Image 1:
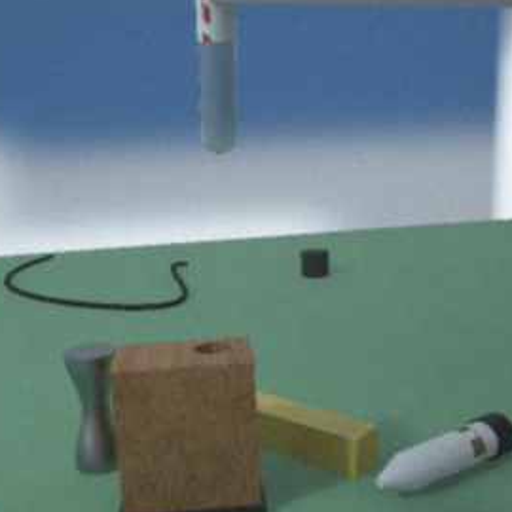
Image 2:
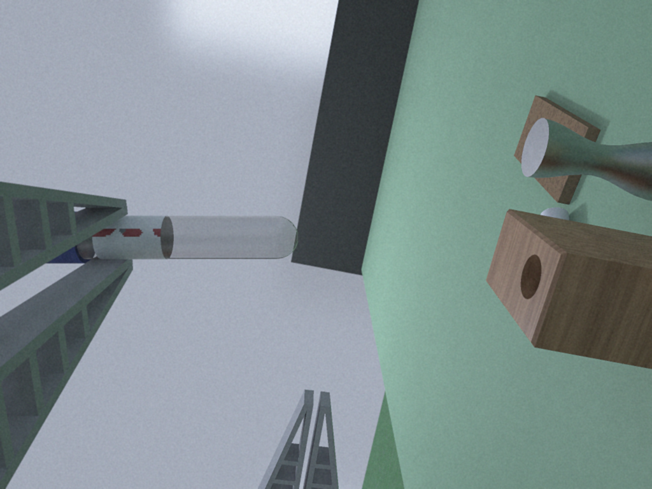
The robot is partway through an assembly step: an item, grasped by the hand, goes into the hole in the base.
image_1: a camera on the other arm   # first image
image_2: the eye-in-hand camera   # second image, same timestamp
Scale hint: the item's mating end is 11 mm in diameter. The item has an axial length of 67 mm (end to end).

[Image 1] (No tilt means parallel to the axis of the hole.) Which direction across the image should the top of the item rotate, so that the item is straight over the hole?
Left
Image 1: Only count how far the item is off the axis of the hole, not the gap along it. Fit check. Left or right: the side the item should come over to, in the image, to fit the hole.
Left
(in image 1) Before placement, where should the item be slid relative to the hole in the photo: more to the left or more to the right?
It should be slid more to the left.
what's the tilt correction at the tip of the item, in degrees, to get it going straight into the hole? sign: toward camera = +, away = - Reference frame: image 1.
+11°
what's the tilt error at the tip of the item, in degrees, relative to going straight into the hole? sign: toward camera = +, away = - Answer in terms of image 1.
-11°
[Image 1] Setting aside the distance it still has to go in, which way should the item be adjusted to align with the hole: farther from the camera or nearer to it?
Nearer
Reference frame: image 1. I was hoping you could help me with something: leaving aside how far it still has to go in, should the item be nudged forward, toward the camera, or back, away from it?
forward
